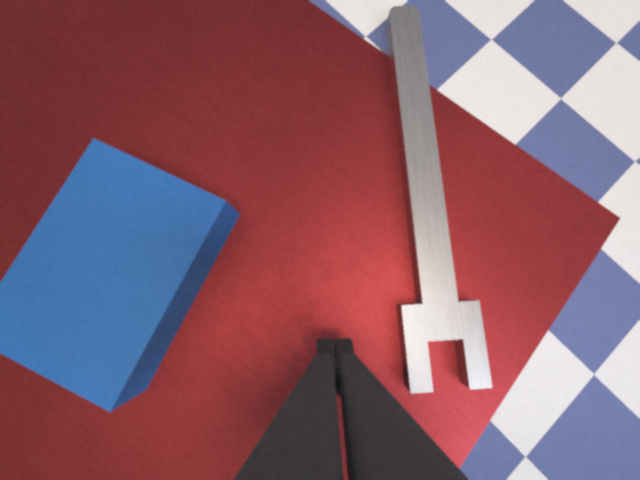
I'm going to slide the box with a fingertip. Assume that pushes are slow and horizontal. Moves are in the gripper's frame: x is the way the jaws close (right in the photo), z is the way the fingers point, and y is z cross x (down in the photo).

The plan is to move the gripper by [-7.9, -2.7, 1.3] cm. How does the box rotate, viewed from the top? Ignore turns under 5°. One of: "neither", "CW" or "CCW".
neither
